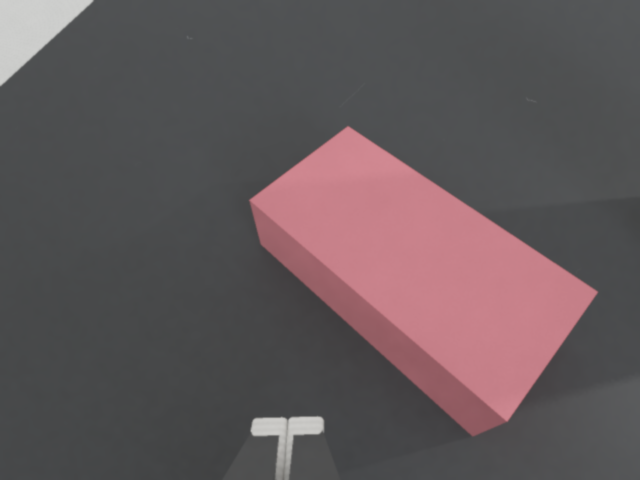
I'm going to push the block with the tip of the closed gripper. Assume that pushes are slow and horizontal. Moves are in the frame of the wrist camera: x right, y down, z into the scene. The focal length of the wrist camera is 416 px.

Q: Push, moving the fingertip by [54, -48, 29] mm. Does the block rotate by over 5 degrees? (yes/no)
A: yes

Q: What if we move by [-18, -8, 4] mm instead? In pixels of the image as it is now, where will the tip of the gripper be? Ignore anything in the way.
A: [227, 406]

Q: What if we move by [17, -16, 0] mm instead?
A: [349, 385]
